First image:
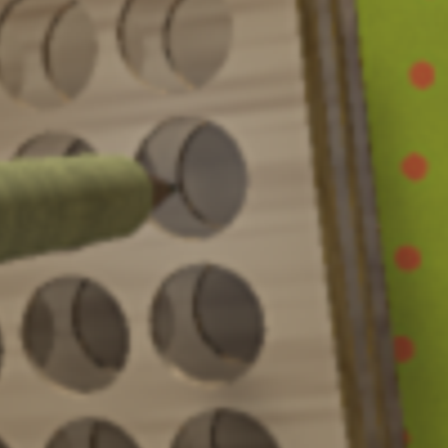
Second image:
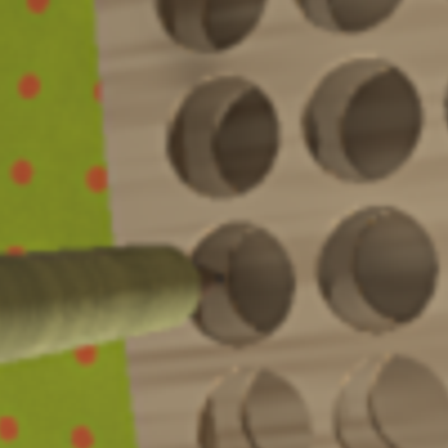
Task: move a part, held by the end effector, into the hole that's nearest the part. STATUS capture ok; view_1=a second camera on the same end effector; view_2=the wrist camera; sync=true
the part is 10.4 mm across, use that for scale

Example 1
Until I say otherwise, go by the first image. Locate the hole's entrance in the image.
[189, 178]
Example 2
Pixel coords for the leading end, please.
[174, 188]
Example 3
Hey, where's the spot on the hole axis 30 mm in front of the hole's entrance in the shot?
[107, 190]
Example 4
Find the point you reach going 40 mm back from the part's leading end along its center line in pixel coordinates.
[52, 204]
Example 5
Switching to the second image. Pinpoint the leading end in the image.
[220, 278]
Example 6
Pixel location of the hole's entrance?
[236, 283]
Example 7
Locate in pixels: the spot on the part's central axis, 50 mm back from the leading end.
[61, 299]
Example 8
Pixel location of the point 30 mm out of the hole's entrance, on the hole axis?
[154, 294]
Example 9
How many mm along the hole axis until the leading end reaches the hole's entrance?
6.3 mm
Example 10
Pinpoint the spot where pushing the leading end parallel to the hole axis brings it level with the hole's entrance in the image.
[236, 276]
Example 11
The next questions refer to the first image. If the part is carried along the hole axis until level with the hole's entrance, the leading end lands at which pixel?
[189, 186]
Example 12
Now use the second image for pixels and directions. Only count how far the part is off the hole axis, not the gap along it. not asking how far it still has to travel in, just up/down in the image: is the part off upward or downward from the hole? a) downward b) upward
b
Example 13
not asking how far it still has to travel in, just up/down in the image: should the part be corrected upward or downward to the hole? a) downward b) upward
a
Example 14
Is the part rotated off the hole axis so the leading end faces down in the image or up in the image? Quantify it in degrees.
up, 0.3°
